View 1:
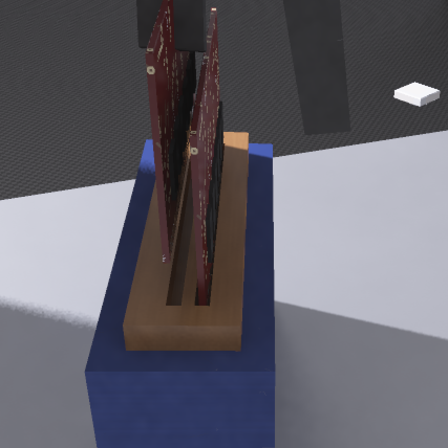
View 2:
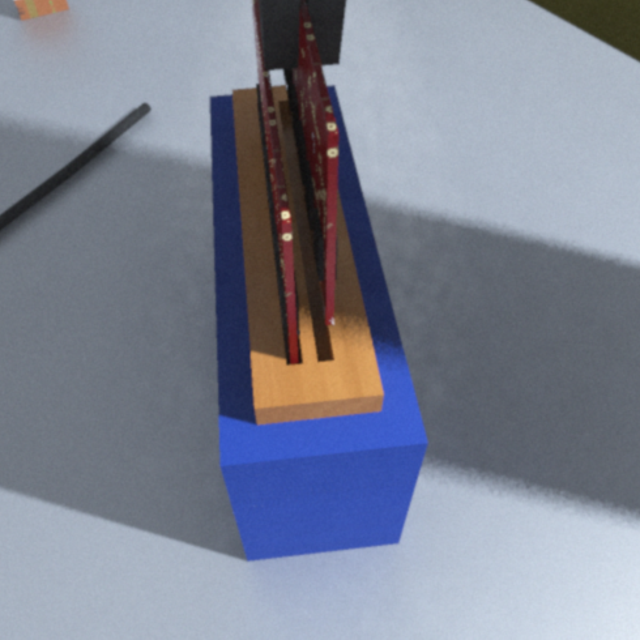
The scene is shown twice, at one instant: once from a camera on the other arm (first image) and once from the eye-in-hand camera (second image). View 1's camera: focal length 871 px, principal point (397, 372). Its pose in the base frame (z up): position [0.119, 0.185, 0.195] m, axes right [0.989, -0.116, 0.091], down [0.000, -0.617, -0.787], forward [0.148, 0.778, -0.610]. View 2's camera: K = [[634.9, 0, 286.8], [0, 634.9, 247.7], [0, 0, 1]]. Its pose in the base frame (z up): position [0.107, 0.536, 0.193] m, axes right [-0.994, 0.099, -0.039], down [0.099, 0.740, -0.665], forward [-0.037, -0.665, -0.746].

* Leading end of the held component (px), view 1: (181, 175)
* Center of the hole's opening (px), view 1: (187, 211)
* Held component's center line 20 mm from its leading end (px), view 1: (177, 105)
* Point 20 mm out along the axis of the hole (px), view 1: (183, 145)
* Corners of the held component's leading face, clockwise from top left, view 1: (190, 113), (195, 113), (170, 258), (163, 258)
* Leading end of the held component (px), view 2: (303, 172)
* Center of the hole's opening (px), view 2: (300, 206)
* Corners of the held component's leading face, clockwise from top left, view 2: (283, 74), (288, 74), (332, 315), (324, 316)
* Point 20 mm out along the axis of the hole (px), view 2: (299, 147)
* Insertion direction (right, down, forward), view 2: [0.04, 0.66, 0.75]
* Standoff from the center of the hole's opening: 11.4 mm
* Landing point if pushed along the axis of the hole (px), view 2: (304, 204)
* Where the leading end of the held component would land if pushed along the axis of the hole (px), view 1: (184, 212)

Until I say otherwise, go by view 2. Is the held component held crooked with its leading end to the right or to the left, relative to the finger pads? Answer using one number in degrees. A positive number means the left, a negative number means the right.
0

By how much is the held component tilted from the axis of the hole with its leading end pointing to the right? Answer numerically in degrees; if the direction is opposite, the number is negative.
0

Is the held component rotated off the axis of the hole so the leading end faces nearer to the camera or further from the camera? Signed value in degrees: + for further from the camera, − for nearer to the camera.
0

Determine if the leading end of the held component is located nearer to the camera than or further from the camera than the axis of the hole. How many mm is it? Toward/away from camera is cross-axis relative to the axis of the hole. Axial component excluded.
Further, 0.5 mm
